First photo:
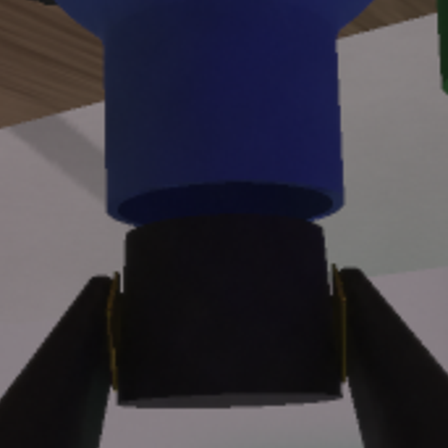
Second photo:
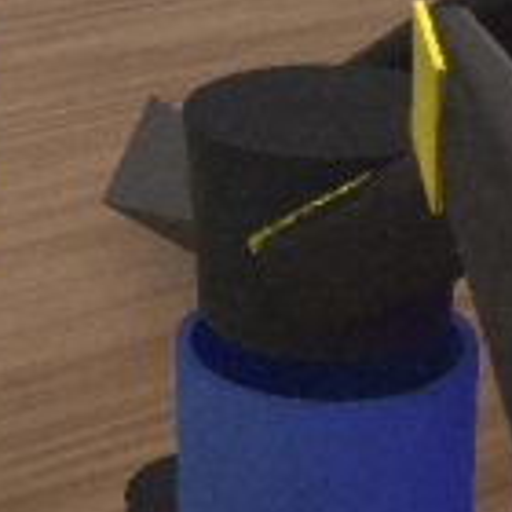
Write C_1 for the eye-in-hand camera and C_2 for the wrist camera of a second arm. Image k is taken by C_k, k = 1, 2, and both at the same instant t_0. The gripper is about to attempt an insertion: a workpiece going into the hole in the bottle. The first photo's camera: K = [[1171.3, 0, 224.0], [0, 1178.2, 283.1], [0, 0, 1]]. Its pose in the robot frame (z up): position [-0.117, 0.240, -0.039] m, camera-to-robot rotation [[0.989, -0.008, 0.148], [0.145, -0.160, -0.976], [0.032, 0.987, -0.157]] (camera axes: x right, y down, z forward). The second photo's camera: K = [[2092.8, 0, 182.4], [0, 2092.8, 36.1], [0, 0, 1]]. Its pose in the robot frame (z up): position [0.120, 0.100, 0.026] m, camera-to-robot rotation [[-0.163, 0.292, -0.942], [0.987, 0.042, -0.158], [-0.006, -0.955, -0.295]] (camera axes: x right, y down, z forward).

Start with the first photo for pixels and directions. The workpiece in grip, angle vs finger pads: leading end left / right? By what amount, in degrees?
0 degrees
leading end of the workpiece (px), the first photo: [224, 235]
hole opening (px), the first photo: [225, 208]
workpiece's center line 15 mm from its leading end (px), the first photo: [227, 341]
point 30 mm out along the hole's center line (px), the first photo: [232, 422]
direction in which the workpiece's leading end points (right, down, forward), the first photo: [-0.03, -0.99, 0.16]
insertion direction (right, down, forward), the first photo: [-0.03, -0.99, 0.16]
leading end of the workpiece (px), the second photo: [324, 306]
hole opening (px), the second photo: [326, 338]
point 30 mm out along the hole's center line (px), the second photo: [330, 82]
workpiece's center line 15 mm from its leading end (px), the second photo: [326, 180]
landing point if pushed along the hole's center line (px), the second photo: [324, 337]
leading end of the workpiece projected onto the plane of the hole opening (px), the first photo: [223, 209]
